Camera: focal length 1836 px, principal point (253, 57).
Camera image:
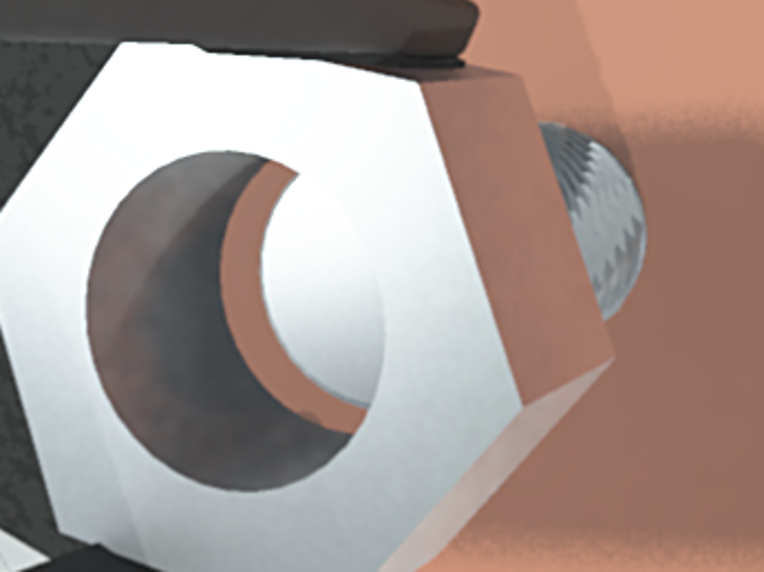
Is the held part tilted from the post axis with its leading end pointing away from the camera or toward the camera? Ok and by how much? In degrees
toward, 4°
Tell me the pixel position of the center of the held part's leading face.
(352, 283)
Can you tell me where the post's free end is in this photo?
(381, 275)
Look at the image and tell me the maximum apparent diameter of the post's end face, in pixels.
262 px
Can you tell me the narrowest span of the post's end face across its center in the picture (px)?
240 px
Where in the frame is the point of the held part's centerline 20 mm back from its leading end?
(231, 319)
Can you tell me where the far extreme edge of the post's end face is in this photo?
(268, 307)
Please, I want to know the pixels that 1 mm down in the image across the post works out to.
12.1
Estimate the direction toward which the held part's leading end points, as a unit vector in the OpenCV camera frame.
[0.47, -0.02, 0.88]
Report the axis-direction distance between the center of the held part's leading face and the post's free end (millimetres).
7 mm
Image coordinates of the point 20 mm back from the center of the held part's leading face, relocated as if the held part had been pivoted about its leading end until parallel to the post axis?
(246, 313)
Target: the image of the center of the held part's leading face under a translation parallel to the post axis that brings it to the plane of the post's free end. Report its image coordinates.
(381, 274)
